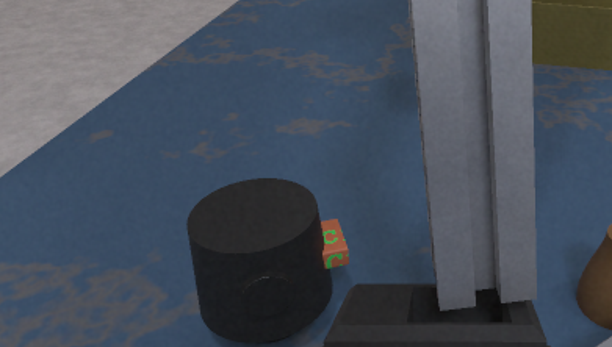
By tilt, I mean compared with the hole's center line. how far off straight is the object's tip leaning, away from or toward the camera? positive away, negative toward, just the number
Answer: +15.1°

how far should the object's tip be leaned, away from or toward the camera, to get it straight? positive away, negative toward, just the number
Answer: -15.1°

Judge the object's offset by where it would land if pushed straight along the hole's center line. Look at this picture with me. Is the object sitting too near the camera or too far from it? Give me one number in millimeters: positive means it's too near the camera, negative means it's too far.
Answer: -4 mm

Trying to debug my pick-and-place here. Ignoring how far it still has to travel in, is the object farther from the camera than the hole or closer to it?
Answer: Farther

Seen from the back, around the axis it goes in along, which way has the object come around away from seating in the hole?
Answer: Counterclockwise

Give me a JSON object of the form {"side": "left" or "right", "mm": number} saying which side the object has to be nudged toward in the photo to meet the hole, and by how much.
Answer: {"side": "left", "mm": 5}

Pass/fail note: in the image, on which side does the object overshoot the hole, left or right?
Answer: Right

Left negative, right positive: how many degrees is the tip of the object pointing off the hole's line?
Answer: 3.4°

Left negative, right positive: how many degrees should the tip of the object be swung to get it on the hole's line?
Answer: -3.4°

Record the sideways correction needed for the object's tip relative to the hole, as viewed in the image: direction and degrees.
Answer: Left, 3.4°
